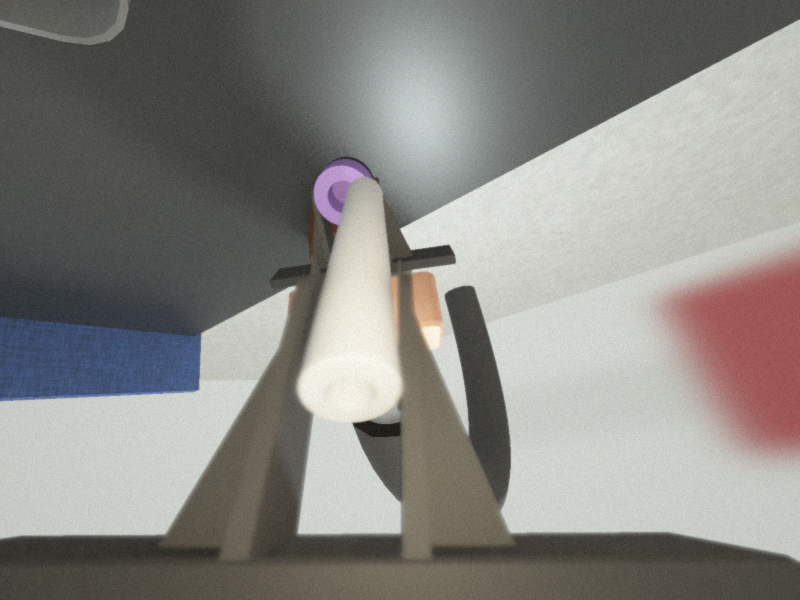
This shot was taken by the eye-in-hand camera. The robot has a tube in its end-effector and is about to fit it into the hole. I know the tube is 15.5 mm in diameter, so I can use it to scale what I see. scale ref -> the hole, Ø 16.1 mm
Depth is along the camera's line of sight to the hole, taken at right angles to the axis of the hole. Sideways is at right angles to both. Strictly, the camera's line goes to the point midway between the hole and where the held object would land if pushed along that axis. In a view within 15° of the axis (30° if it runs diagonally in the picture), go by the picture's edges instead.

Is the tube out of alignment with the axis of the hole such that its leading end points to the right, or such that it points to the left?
left
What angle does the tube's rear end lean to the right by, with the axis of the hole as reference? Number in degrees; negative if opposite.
+2
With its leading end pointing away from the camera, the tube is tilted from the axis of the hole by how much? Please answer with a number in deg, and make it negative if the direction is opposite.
+1
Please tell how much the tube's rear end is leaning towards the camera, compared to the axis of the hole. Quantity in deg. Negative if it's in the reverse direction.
+1
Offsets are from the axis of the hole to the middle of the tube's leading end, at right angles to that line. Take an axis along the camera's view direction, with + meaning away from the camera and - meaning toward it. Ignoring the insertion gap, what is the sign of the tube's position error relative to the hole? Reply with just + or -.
-
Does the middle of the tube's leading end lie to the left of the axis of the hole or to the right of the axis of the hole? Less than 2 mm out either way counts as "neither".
right
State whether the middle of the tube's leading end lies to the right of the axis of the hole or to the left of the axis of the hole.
right
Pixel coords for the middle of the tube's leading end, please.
(364, 195)
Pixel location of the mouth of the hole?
(344, 197)
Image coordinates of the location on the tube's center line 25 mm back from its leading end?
(363, 214)
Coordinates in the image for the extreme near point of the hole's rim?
(348, 181)
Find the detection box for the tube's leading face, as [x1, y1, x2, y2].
[347, 176, 382, 212]
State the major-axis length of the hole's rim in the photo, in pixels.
34 px
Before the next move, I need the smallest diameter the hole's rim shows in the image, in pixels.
31 px
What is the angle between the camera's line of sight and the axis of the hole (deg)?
18°
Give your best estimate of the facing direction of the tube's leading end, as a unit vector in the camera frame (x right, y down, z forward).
[-0.08, -0.58, 0.81]
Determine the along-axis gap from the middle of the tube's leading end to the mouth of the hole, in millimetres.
17.4 mm
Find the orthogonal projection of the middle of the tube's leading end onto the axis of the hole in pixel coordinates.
(339, 209)
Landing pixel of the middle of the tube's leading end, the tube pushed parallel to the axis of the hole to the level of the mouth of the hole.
(366, 185)
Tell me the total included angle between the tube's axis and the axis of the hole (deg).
2°
